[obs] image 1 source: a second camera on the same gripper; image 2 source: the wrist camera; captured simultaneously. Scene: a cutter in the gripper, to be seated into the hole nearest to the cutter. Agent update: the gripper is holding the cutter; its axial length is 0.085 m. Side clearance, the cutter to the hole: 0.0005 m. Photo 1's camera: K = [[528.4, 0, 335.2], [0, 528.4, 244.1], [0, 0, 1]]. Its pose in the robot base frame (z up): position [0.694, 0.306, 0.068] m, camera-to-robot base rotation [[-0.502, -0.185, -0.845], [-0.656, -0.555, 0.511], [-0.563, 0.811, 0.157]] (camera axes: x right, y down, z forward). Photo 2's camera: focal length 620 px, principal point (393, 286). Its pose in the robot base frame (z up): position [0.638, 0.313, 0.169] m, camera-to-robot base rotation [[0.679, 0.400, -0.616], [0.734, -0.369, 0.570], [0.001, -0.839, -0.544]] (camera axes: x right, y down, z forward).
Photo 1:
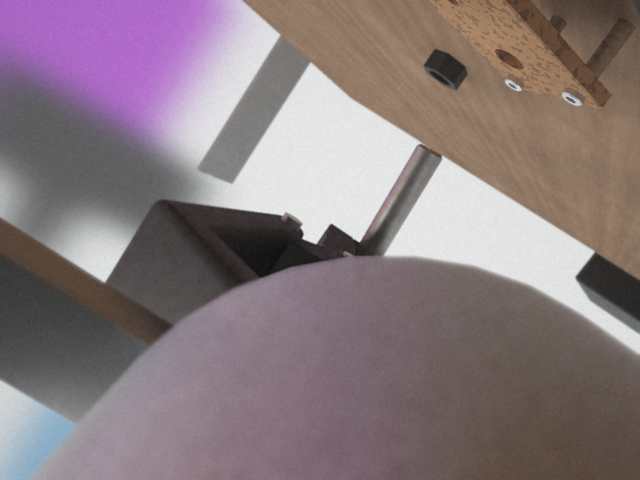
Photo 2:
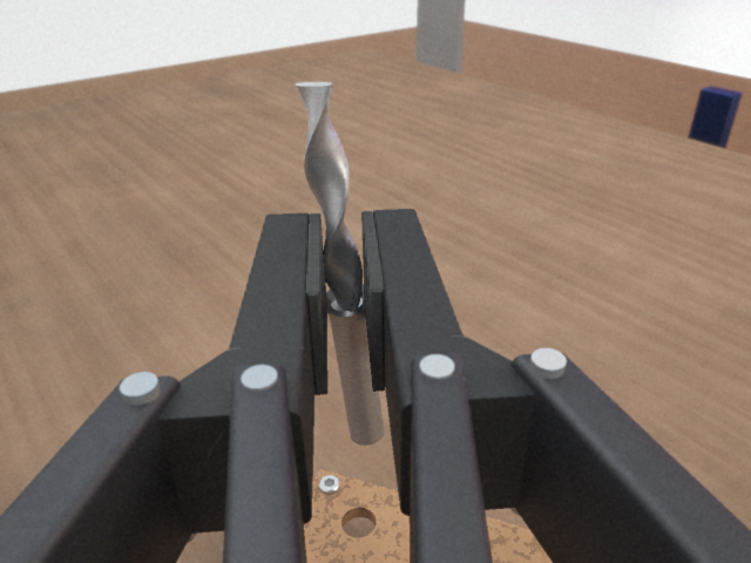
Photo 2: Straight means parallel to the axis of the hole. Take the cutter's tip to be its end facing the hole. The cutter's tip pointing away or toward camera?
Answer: toward
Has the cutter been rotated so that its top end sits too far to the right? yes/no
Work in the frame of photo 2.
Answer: no
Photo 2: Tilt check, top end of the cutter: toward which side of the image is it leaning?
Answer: Left
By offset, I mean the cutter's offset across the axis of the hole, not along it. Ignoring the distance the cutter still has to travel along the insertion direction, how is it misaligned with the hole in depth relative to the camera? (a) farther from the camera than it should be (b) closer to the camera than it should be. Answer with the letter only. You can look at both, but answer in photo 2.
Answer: a
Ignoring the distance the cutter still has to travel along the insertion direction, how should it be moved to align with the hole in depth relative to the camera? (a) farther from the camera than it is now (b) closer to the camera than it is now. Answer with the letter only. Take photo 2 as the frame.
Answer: b
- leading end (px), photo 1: (431, 149)
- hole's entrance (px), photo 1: (509, 59)
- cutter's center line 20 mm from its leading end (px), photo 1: (396, 207)
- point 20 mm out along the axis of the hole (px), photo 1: (466, 119)
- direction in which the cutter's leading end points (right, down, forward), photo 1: [0.48, -0.84, -0.25]
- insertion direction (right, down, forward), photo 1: [0.56, -0.81, -0.16]
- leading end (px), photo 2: (367, 435)
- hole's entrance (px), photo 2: (358, 522)
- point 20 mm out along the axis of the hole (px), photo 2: (356, 473)
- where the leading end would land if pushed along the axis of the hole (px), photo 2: (370, 518)
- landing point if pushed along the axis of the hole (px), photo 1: (499, 53)
